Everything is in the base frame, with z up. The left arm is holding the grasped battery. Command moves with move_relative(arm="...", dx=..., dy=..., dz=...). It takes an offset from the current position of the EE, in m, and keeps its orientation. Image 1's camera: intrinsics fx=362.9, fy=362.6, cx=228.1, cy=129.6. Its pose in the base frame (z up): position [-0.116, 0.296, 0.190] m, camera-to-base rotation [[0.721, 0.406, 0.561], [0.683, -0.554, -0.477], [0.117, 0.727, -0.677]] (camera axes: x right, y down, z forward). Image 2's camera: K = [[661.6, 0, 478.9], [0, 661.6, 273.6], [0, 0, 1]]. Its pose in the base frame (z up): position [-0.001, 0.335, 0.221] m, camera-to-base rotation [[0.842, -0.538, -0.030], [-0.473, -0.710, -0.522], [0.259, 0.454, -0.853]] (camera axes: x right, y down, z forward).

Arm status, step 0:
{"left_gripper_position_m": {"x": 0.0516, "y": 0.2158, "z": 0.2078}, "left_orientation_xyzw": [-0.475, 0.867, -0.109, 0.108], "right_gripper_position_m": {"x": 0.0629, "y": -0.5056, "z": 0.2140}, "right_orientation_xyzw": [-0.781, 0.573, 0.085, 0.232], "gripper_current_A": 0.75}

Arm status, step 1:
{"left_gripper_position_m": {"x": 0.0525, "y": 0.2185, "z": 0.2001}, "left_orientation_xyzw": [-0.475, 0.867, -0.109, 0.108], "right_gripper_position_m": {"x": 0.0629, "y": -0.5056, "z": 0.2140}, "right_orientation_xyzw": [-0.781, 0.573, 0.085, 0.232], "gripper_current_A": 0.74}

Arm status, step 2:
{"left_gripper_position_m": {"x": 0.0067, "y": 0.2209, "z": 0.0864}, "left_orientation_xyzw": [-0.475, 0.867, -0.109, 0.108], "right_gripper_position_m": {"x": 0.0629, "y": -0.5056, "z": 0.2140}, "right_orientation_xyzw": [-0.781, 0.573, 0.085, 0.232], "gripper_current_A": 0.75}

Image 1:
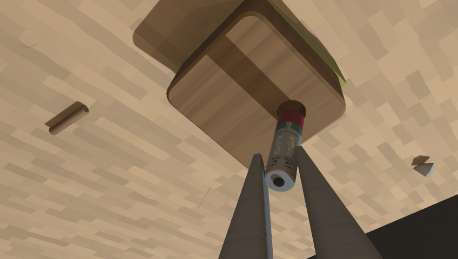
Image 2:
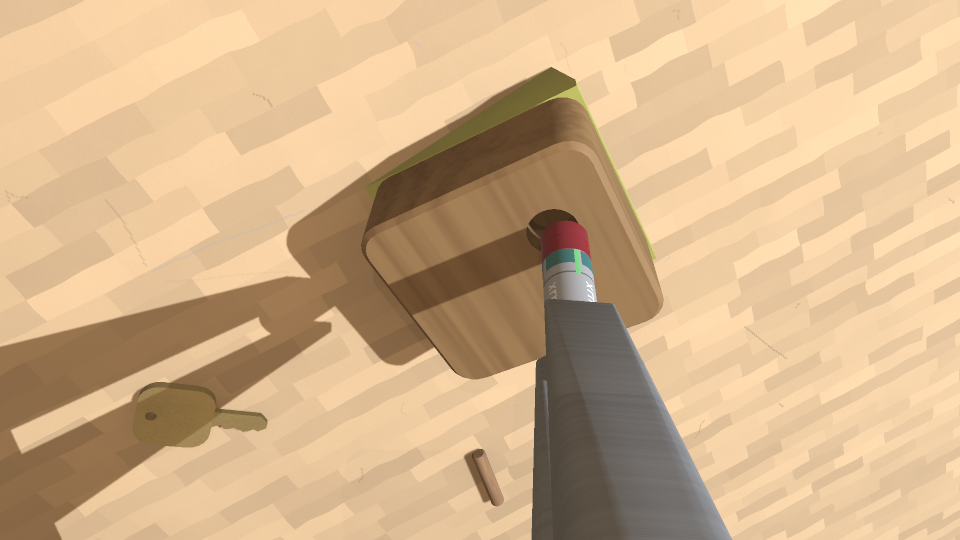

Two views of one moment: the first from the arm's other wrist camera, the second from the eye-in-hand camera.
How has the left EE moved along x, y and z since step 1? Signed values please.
{"x": -0.0458, "y": 0.0024, "z": -0.1137}
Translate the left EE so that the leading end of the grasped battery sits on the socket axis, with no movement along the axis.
move_relative(arm="left", dx=-0.0023, dy=0.0024, dz=-0.0008)
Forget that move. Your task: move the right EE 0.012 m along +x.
move_relative(arm="right", dx=0.0120, dy=0.0000, dz=0.0000)
